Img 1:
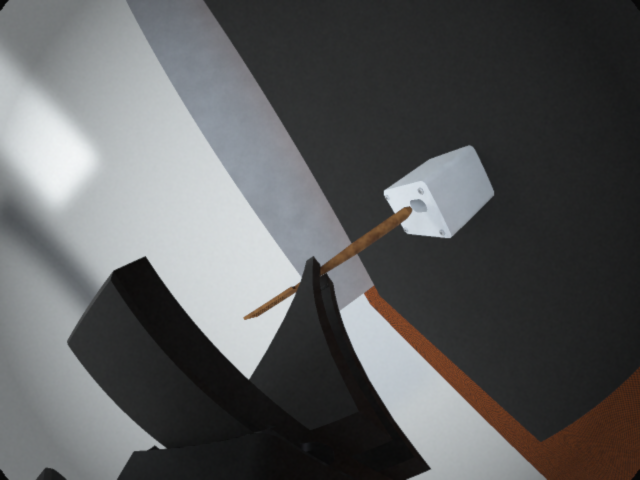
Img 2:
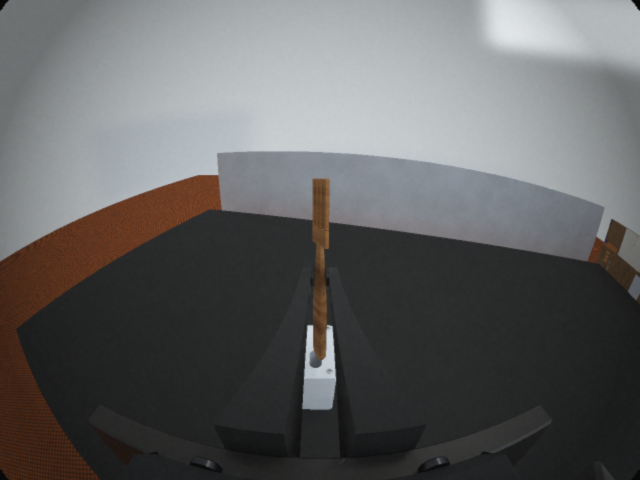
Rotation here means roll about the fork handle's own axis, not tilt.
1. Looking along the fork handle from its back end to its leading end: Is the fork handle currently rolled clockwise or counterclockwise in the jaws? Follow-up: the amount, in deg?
24.4° counterclockwise
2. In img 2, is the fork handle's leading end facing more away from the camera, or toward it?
Away
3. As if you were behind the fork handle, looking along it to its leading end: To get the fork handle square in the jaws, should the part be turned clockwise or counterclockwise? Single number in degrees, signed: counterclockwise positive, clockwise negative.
-24.4
